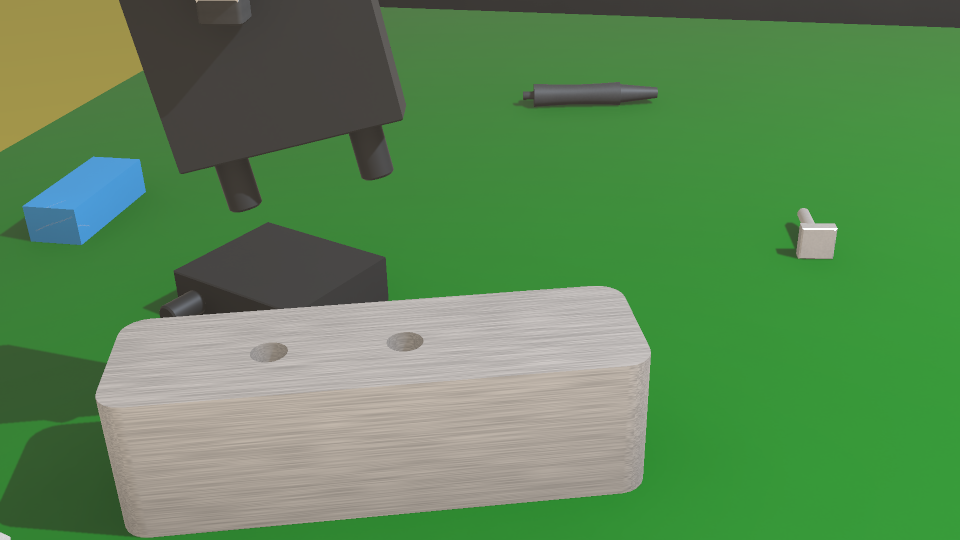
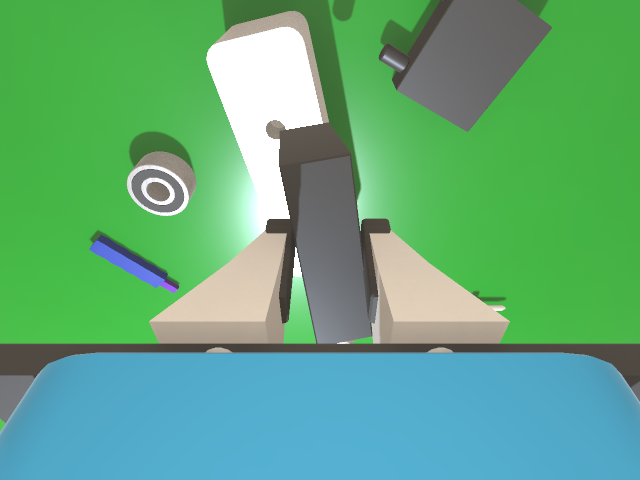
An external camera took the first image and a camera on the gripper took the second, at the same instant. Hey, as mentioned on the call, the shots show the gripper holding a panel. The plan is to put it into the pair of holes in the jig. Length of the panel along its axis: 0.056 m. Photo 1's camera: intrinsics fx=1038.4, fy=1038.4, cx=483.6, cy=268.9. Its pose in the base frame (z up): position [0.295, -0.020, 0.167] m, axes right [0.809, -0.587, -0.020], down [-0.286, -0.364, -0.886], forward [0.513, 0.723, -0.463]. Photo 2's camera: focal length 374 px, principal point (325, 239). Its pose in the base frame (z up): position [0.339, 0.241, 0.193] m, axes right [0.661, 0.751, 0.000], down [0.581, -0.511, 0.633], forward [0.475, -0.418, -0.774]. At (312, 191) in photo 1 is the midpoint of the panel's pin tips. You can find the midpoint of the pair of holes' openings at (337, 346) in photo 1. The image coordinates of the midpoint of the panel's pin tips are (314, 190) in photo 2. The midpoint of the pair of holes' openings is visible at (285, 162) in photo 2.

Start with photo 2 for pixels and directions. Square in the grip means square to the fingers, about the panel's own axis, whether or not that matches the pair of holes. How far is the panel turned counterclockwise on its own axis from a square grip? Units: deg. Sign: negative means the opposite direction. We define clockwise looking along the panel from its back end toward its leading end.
9

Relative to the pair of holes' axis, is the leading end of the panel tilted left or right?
Left

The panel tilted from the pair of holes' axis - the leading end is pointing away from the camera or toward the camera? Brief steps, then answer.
If it were straight, the panel would be seen about 32° from end-on
It's seen about 19° from end-on
Its back end leans 32 - 19 = 13° toward the camera, so its leading end points away from the camera
=> Away

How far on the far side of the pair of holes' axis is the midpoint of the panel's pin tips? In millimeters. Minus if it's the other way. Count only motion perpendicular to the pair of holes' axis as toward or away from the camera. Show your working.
Photo 2: leading end at (314, 190), pair of holes at (285, 162)
Photo 1: leading end at (312, 191), pair of holes at (337, 346)
Let g be the gap along the axis, d the offset away from photo 2's camera, and s the offset to the right in photo 2
s ≈ 13.0 mm
In photo 2 it looks 8.0 mm out along the axis: 0.47 g + 0.88 d - 0.07 s = 8.0
In photo 1 it looks 36.9 mm out along the axis: 0.85 g - 0.21 d + 0.48 s = 36.9
Solving: g = 34.1 mm, d = -8.1 mm
=> -8.1

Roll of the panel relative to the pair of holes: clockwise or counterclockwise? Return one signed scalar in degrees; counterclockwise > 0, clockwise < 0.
-4

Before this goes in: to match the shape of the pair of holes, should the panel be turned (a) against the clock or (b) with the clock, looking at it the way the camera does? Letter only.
a

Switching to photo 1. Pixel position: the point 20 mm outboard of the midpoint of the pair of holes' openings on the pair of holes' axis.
(329, 272)

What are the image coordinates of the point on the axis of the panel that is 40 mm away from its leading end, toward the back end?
(260, 23)

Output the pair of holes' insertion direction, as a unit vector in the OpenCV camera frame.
[0.02, 0.89, 0.46]

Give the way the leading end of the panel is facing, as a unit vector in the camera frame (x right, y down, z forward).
[0.23, 0.91, 0.33]

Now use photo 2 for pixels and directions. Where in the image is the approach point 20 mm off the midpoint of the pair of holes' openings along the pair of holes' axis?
(282, 185)

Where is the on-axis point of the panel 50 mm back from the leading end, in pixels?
(329, 251)

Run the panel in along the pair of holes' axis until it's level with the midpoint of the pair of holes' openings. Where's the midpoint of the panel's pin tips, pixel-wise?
(316, 150)

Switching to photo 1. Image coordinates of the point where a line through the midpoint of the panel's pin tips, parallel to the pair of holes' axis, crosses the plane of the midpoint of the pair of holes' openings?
(325, 316)
